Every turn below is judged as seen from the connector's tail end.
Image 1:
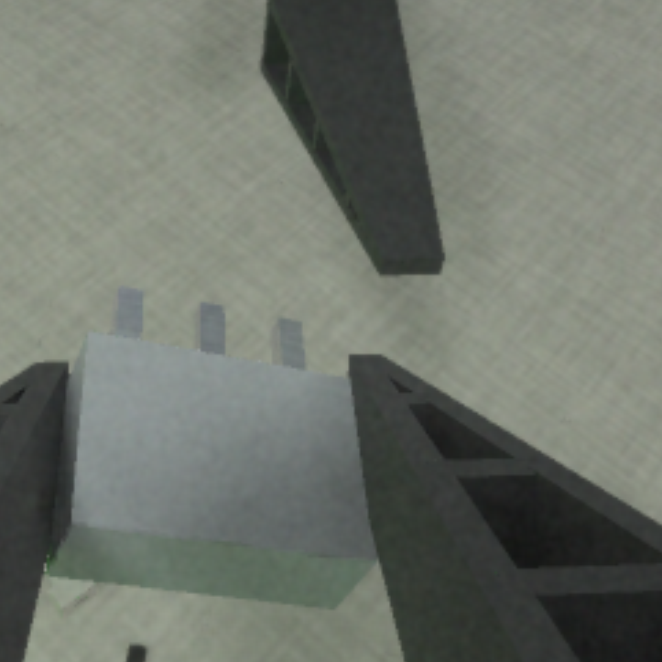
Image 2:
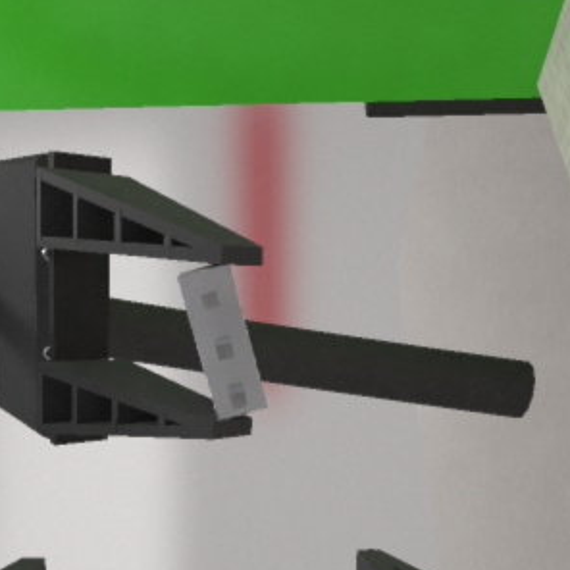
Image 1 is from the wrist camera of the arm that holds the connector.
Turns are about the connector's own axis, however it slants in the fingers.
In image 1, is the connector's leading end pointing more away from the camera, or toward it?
Away
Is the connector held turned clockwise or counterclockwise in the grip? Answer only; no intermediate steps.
Clockwise
